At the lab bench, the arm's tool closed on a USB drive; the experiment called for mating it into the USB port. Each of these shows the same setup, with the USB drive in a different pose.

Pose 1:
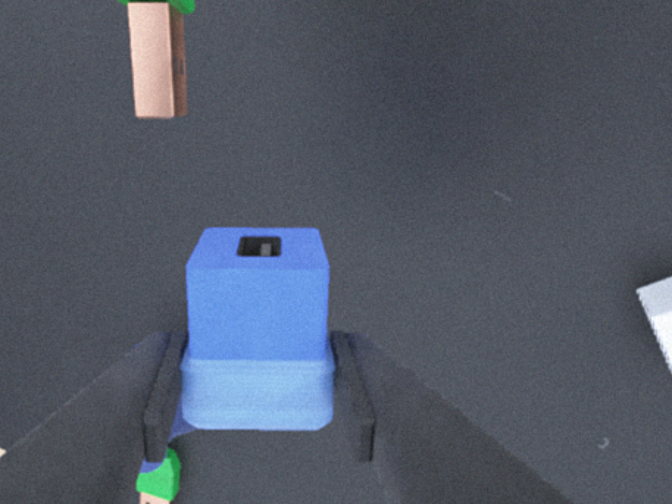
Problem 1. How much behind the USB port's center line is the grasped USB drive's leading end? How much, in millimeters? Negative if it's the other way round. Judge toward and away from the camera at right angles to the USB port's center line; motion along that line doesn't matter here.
-8.5
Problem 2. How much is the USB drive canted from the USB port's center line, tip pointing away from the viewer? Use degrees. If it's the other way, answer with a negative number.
0
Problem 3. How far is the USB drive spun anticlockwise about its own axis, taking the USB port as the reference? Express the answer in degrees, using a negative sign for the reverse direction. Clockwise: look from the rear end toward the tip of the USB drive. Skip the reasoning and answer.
0

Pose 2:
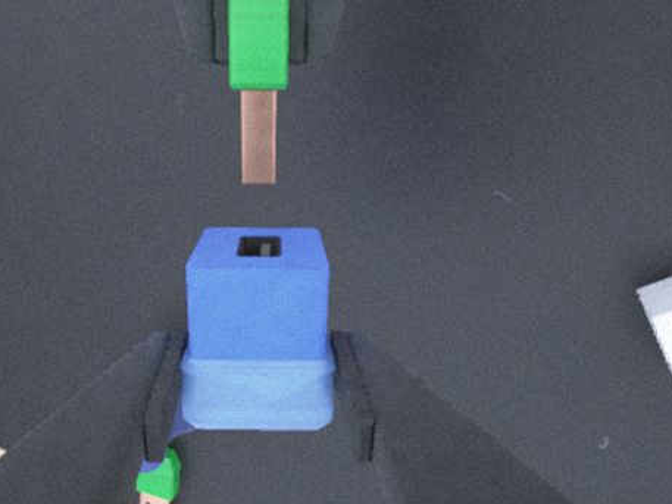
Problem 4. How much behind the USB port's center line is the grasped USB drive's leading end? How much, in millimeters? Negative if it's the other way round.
0.0
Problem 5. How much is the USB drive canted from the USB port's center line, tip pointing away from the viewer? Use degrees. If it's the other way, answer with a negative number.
0
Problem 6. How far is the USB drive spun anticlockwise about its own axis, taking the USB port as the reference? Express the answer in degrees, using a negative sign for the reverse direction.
0

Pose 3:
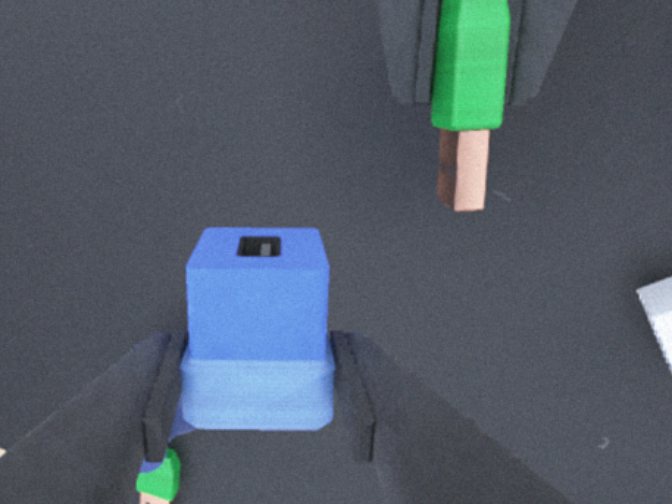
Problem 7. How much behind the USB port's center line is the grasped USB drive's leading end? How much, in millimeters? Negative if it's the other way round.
16.2
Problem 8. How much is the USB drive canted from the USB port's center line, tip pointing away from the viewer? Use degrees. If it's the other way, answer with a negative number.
1
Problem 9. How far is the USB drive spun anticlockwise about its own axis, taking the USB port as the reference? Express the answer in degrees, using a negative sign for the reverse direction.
0

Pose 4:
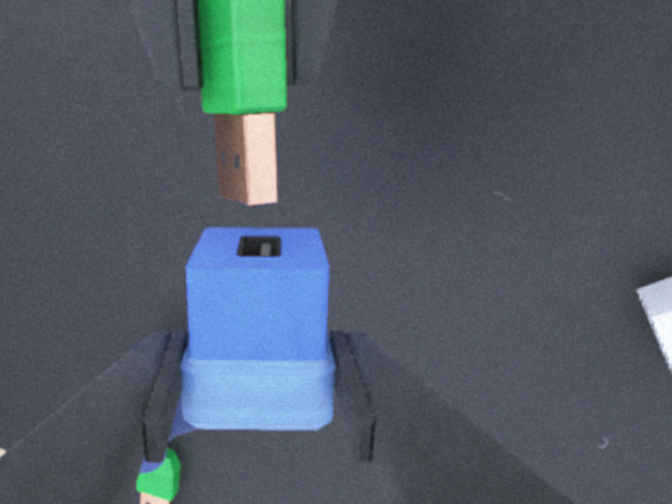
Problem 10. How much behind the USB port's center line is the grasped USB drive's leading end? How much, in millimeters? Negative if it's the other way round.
0.4
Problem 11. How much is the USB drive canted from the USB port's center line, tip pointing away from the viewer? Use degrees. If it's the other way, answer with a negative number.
0
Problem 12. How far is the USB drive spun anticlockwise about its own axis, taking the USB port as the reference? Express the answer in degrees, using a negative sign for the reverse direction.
25

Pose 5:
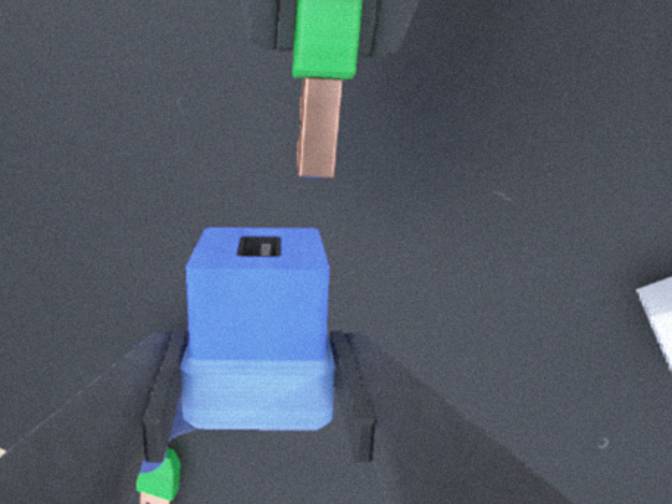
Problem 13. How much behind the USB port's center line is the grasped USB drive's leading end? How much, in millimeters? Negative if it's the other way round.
-3.1
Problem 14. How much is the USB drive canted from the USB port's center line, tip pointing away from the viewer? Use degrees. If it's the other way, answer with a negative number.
0
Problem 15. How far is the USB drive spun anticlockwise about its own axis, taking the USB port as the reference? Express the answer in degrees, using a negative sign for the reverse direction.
0

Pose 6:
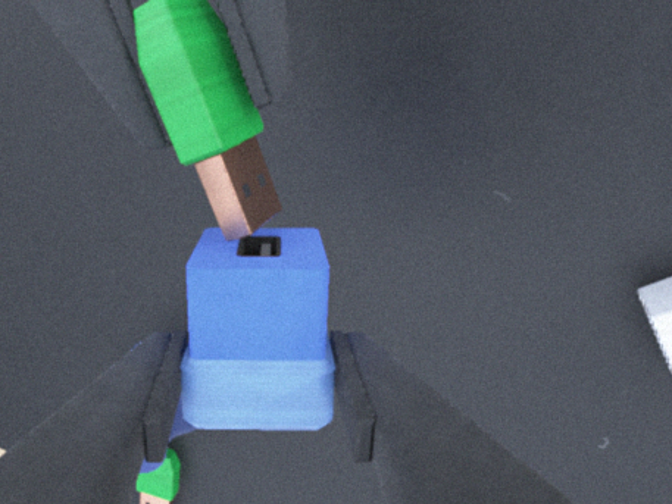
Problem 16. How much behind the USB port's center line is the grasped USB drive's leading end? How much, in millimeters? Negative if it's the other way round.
1.7
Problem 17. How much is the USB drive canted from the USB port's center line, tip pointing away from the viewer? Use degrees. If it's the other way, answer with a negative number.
0
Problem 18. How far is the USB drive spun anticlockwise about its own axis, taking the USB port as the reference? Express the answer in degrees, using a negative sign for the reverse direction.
-25

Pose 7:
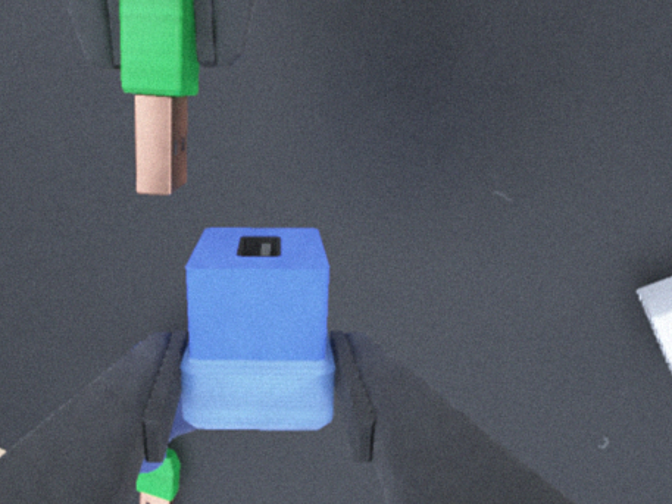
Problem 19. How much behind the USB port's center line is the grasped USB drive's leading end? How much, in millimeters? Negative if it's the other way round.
-3.7
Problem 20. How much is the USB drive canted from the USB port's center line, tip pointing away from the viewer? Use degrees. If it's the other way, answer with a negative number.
1
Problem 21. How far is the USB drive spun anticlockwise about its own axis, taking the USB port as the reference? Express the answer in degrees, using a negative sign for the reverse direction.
-2

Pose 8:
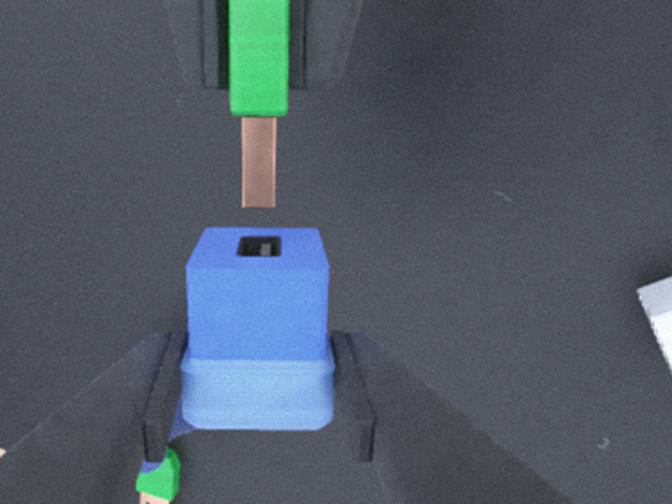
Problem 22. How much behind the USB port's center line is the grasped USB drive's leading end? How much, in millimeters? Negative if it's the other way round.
-0.1
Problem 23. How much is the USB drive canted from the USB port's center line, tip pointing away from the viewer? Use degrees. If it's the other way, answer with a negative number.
0
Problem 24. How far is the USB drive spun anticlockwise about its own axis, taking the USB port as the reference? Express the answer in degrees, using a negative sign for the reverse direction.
0
